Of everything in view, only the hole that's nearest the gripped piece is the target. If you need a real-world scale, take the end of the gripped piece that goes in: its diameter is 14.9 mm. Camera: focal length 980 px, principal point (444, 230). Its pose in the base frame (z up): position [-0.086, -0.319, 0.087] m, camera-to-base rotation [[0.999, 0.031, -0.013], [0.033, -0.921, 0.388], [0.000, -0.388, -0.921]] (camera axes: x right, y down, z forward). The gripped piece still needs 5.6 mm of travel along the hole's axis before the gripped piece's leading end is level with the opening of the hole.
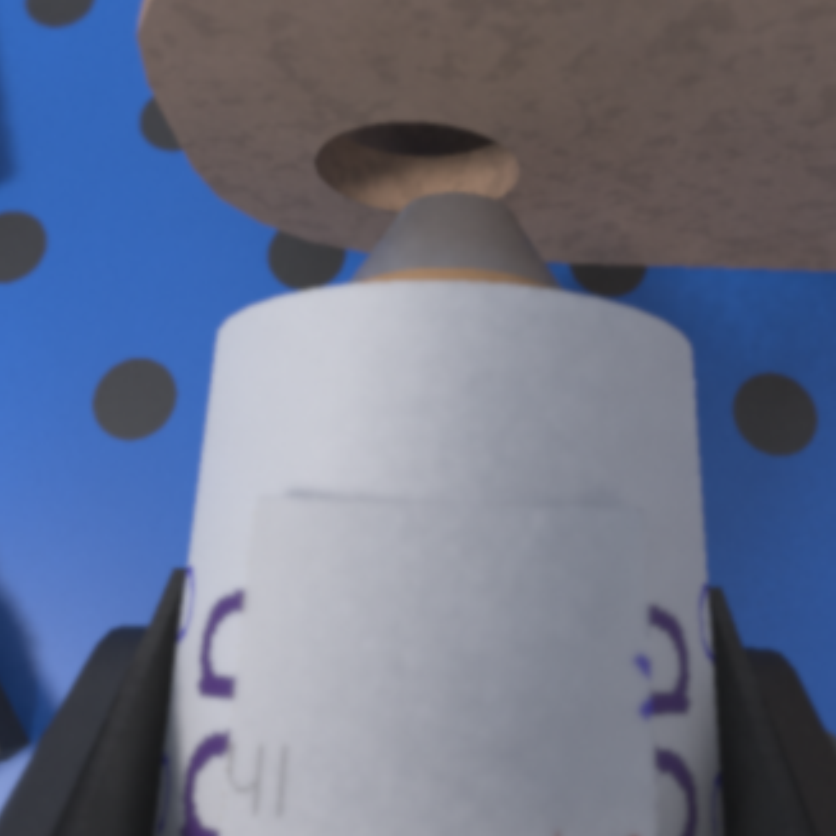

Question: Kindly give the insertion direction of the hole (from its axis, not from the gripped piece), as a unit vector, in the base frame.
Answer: [0.00, 1.00, 0.00]

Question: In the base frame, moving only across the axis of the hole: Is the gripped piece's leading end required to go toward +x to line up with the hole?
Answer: No

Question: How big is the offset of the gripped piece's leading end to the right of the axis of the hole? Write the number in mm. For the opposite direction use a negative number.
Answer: +3.1

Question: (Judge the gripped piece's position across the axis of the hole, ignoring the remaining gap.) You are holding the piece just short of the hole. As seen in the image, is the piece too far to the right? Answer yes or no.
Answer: Yes

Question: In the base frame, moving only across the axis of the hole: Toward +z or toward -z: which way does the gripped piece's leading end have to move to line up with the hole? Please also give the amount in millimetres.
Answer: -z, 4.7 mm

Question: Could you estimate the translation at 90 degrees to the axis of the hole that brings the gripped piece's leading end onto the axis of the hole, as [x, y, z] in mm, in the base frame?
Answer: [-3.2, 0.0, -4.7]

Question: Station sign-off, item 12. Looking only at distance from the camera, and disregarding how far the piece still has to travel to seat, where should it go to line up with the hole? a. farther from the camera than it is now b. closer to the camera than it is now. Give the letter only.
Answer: a
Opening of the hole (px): (417, 171)
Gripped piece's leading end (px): (457, 215)
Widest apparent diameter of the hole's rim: 204 px
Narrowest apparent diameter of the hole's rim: 91 px
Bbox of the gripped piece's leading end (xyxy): [403, 191, 512, 236]
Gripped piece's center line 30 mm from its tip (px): (443, 691)
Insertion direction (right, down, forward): [0.03, -0.92, 0.39]
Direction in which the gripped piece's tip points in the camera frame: [0.03, -0.92, 0.39]
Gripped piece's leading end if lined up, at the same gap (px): (413, 239)
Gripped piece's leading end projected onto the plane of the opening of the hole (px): (459, 143)
